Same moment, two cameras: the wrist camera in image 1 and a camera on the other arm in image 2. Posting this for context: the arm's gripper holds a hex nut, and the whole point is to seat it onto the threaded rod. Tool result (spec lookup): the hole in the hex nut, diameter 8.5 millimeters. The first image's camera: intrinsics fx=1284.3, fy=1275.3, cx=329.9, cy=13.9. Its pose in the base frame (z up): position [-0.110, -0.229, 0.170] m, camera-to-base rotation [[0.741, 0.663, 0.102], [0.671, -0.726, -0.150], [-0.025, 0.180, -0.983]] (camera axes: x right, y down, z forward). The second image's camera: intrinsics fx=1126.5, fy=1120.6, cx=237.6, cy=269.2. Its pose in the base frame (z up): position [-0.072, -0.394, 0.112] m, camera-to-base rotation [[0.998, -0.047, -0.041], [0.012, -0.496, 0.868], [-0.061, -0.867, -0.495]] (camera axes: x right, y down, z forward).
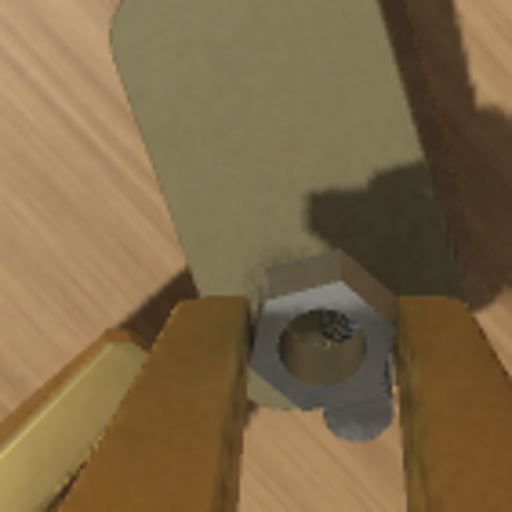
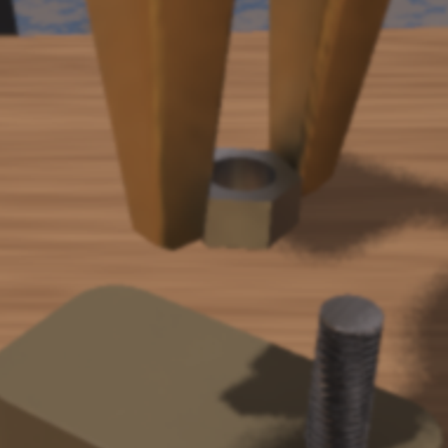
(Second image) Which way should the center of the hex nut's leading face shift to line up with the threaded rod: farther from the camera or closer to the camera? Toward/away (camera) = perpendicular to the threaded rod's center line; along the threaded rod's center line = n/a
closer
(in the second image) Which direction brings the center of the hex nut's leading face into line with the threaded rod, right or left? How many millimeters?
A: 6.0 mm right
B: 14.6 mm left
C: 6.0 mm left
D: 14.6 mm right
D
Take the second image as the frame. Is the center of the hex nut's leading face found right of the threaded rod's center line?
no
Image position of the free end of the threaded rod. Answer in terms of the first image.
(358, 413)
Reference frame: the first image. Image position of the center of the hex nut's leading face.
(322, 311)
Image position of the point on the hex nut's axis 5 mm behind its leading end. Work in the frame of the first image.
(322, 337)
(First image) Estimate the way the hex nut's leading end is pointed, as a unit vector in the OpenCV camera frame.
[-0.01, -0.30, 0.95]
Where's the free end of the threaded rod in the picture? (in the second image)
(352, 312)
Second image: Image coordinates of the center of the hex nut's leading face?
(238, 222)
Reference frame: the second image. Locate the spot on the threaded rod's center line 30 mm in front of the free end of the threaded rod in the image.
(381, 79)
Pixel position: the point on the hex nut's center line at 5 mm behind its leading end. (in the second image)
(240, 186)
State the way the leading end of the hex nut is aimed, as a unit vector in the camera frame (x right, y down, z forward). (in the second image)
[-0.05, 0.83, 0.55]
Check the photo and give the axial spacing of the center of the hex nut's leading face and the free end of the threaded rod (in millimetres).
6.1 mm
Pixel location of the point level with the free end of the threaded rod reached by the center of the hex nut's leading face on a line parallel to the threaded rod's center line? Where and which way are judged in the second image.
(236, 263)
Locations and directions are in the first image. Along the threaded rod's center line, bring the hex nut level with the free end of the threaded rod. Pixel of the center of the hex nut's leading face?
(321, 280)
